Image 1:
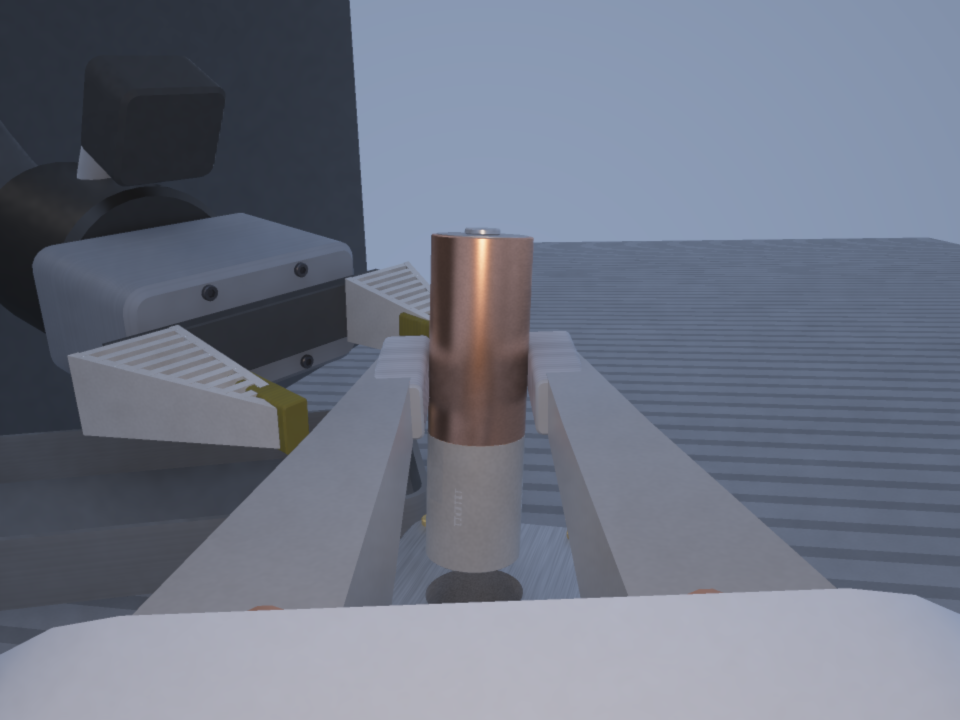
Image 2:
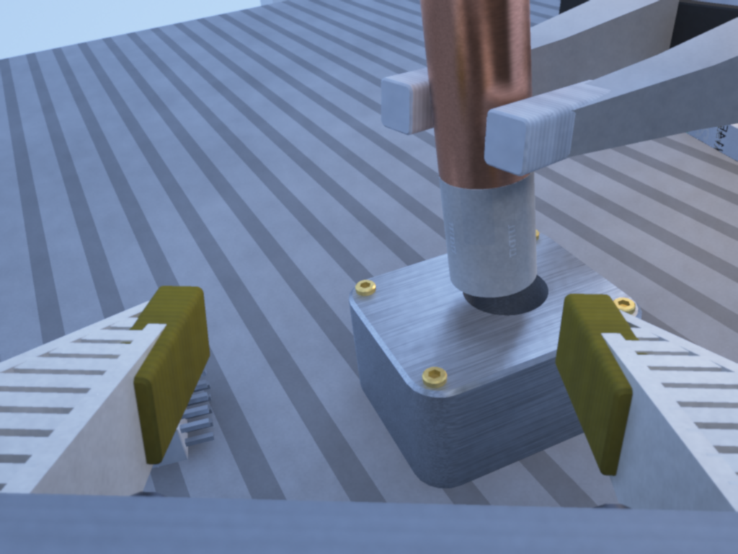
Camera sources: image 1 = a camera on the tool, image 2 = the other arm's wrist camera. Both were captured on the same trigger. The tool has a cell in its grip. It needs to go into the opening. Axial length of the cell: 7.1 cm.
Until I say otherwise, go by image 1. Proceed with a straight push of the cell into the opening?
No. Swing the cell's tail end 3.6° left, pivoting on its tip. Move the cell 4.7 mm closer to the camera. Then push it straight in.
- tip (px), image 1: [472, 551]
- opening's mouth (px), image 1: [474, 591]
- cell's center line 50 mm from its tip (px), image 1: [479, 331]
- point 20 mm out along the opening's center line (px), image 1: [471, 507]
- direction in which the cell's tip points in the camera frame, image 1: [-0.03, 0.98, 0.21]
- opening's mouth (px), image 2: [504, 289]
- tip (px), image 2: [492, 273]
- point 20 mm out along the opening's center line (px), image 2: [506, 221]
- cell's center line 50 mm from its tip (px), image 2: [479, 70]
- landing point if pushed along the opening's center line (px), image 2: [492, 297]
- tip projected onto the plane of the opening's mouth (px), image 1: [473, 580]
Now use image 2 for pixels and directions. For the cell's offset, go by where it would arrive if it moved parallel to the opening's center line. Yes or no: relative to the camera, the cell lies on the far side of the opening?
No
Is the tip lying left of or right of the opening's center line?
left
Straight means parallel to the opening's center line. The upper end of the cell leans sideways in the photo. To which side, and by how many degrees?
Left, 3.7°
